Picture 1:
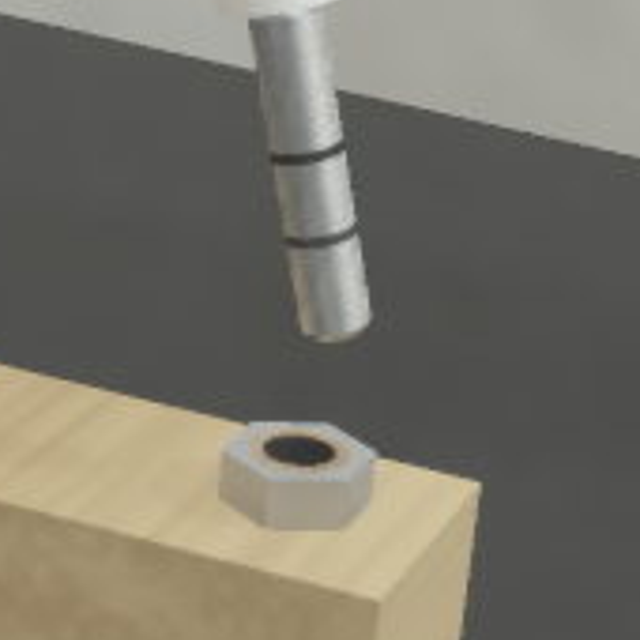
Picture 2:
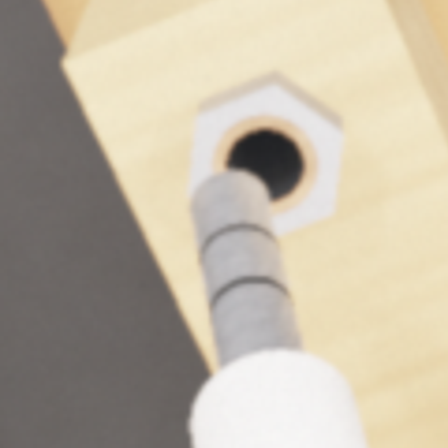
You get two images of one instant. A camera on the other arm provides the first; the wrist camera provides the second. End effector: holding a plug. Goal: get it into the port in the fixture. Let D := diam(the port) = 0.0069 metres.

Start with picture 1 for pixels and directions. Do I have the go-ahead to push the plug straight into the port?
Not yet. Swing the plug's rear end 14° to the right, pivoting on its tip. Move the plug 2 mm to the left and 1 mm toward the viewer. Then guide it straight in.
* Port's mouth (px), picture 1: (299,450)
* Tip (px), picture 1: (337,332)
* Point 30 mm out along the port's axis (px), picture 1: (329,131)
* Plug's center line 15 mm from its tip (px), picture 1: (310,171)
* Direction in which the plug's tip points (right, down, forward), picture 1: [0.16, 0.88, 0.44]
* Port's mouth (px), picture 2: (265,165)
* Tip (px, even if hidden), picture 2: (227,199)
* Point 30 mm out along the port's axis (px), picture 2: (254,293)
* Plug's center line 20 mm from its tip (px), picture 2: (257,338)
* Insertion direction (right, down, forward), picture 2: [-0.04, -0.33, 0.94]
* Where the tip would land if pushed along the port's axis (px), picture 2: (233,156)
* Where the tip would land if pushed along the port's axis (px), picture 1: (326,446)
